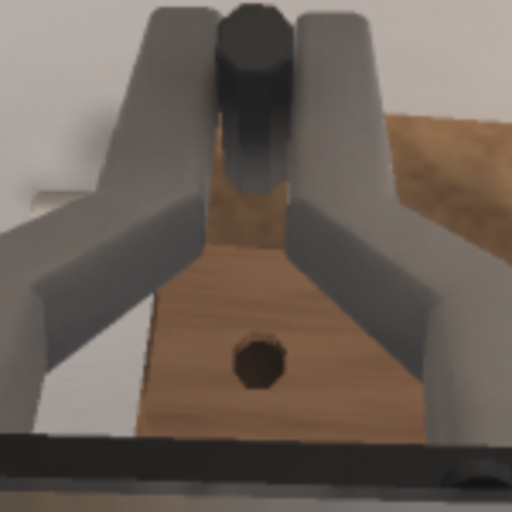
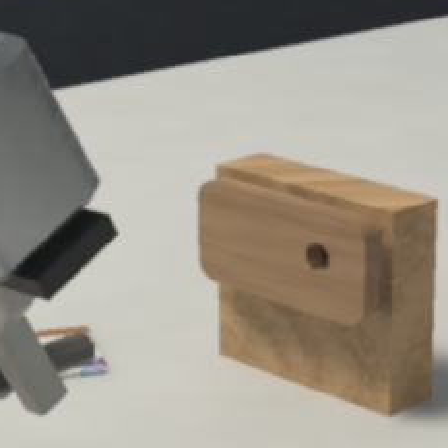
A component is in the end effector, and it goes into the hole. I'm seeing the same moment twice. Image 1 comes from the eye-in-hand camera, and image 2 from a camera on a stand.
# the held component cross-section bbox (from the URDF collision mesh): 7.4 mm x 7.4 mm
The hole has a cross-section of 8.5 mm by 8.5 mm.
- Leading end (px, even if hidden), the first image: (257, 163)
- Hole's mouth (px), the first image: (259, 360)
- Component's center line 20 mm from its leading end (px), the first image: (256, 97)
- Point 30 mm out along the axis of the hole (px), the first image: (258, 312)
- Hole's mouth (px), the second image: (317, 257)
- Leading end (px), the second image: (86, 346)
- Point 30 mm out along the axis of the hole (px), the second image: (241, 282)
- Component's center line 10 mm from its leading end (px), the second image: (54, 357)
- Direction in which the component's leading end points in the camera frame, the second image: [0.62, -0.26, 0.74]
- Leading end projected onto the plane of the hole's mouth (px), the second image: (317, 269)
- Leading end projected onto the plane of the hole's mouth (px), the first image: (260, 337)
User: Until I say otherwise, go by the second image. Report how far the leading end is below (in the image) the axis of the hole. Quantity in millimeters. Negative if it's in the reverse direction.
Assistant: 3
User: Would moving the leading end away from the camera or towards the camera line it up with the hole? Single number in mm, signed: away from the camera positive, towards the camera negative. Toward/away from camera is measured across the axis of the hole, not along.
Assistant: -1
